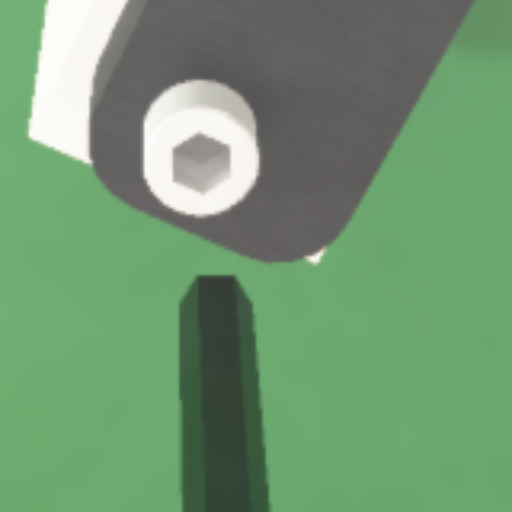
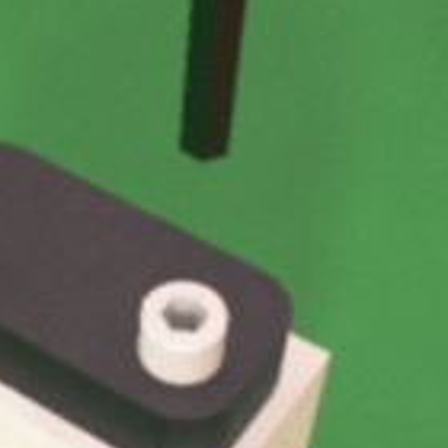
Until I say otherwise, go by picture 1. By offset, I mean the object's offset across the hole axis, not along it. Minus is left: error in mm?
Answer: 0.8 mm

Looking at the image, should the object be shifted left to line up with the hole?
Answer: Yes
